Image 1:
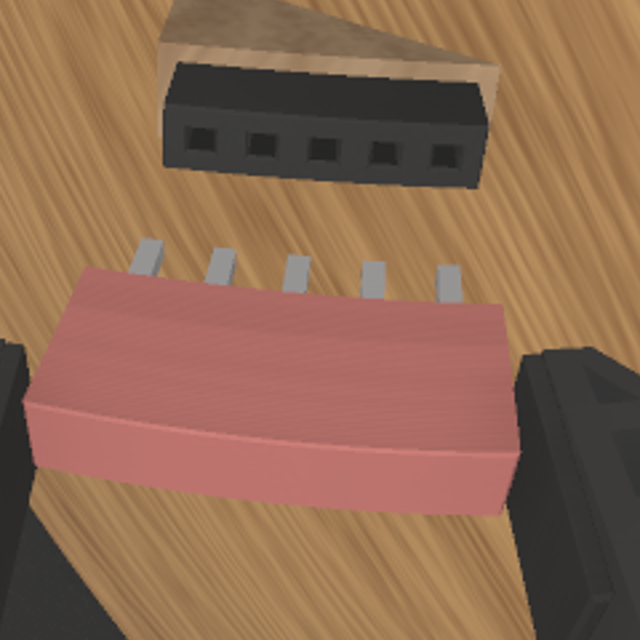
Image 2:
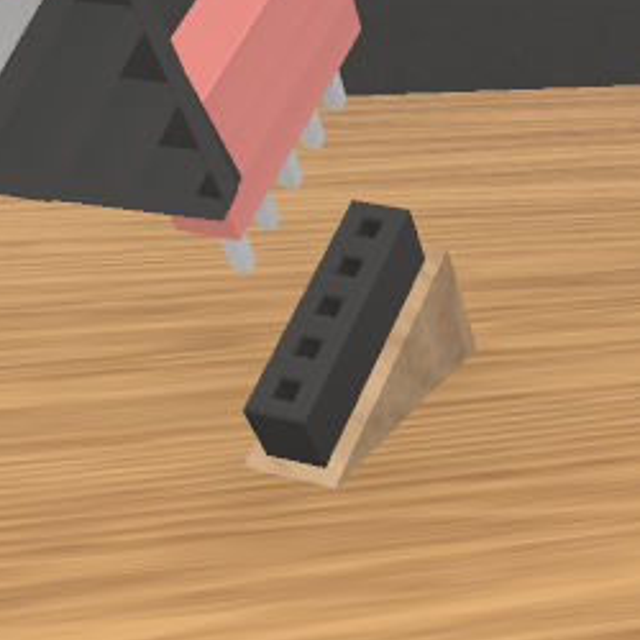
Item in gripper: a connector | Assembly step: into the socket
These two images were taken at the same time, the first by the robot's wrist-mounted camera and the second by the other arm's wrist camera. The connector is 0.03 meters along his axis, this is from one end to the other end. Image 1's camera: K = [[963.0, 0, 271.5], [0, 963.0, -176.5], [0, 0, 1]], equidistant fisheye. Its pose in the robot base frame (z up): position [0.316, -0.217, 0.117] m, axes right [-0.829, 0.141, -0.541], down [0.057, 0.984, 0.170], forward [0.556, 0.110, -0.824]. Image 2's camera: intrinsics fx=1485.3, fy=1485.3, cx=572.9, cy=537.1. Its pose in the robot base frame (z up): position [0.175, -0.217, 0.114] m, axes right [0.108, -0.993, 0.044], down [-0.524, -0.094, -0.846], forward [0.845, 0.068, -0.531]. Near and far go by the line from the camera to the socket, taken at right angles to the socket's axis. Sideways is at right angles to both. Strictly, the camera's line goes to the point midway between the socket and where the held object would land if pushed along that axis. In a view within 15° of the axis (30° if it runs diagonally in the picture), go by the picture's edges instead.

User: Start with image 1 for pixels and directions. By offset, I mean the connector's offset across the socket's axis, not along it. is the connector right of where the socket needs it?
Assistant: no

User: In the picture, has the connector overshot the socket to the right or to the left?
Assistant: It has overshot to the left.

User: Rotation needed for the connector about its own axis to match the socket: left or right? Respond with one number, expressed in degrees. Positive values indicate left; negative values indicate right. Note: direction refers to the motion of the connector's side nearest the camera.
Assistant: -1

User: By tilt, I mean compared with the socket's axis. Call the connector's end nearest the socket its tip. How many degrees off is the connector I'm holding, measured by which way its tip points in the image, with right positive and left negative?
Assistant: 3°

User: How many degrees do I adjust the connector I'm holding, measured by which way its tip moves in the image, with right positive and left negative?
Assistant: -3°

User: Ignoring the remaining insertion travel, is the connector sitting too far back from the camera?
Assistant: No.

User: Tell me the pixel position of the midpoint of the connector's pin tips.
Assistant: [298, 263]

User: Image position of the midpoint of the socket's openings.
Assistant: [323, 151]

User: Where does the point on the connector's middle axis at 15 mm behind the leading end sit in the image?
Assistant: [284, 358]

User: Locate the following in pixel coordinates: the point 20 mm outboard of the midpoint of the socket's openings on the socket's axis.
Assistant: [320, 246]

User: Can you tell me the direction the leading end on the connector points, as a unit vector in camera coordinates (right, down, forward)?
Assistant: [0.12, -0.22, 0.97]

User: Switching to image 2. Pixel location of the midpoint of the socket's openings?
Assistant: [328, 304]

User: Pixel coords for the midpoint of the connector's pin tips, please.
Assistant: [292, 182]

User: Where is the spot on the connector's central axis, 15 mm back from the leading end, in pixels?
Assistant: [263, 96]

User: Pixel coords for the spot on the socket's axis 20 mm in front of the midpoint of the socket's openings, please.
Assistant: [290, 213]

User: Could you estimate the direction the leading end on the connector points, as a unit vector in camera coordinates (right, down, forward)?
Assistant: [0.10, 0.54, 0.83]

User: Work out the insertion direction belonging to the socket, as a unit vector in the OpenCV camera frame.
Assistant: [0.12, 0.50, 0.85]

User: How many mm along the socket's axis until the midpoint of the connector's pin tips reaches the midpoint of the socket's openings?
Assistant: 24 mm

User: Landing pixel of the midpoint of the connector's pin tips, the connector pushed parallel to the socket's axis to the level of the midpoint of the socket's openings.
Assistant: [337, 294]

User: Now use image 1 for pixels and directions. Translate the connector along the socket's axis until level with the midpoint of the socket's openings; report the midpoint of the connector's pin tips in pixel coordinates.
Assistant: [306, 146]
